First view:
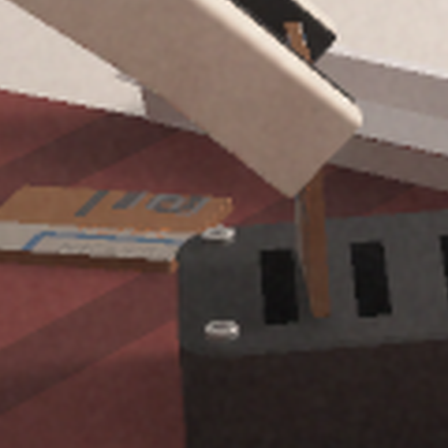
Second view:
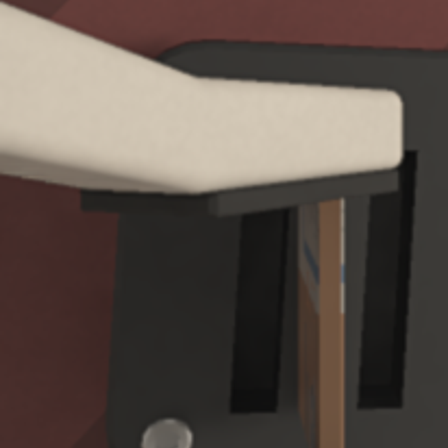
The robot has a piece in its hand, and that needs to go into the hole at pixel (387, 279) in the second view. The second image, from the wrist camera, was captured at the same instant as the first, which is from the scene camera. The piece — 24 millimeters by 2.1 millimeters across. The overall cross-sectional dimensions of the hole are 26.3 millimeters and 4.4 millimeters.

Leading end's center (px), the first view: (313, 283)
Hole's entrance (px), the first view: (370, 278)
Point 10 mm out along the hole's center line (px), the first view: (366, 206)
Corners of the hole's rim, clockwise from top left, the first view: (349, 243), (382, 240), (392, 315), (357, 318)
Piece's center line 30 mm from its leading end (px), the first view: (300, 66)
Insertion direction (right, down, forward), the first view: [0.01, 0.96, 0.27]
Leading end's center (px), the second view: (309, 286)
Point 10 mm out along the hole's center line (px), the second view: (397, 293)
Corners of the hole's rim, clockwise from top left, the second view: (372, 149), (418, 150), (402, 408), (356, 410)
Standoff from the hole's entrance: 0.2 mm
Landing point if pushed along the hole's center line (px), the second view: (309, 286)
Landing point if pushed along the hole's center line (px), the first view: (313, 284)
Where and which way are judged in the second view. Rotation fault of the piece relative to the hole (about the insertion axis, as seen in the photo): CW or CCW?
CCW
